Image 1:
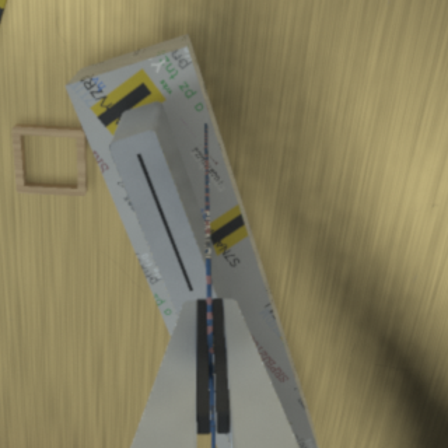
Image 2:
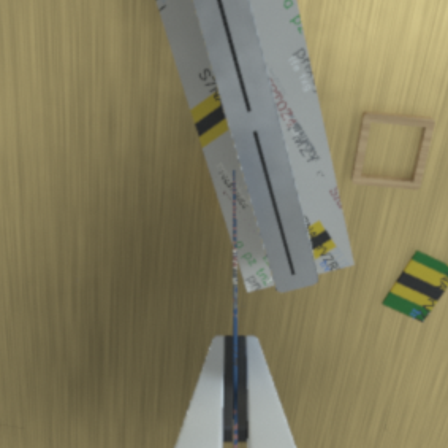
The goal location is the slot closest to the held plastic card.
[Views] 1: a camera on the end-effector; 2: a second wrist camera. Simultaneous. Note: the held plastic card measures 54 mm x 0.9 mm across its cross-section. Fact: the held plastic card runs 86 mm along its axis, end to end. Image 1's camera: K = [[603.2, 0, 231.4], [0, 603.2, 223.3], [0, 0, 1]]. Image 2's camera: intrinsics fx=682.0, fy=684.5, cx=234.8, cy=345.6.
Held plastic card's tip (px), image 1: [208, 204]
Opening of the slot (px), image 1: [166, 226]
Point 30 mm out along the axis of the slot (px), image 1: [162, 268]
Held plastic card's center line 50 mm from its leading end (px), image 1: [209, 284]
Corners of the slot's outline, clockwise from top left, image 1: [137, 157], [141, 155], [192, 288], [189, 289]
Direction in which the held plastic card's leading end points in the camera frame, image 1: [-0.04, -0.43, 0.90]
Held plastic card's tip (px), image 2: [233, 246]
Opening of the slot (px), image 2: [275, 207]
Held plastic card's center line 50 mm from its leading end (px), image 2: [234, 315]
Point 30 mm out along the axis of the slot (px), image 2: [279, 241]
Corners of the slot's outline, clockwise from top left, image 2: [253, 134], [257, 133], [294, 272], [291, 273]
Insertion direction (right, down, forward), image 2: [0.01, -0.53, 0.85]
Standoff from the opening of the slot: 8.5 mm
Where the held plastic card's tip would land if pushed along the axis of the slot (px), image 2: [234, 237]
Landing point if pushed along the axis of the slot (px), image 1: [207, 194]

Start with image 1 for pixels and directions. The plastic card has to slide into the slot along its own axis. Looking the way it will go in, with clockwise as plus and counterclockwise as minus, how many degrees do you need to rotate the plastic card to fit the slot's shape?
-16°

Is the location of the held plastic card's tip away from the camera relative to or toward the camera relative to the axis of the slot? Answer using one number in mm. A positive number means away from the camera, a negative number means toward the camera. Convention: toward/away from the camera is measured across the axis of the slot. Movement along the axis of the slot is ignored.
-12.3

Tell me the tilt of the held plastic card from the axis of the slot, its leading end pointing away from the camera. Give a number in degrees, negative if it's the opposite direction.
-1

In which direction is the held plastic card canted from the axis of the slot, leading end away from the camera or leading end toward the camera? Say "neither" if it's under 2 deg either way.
neither
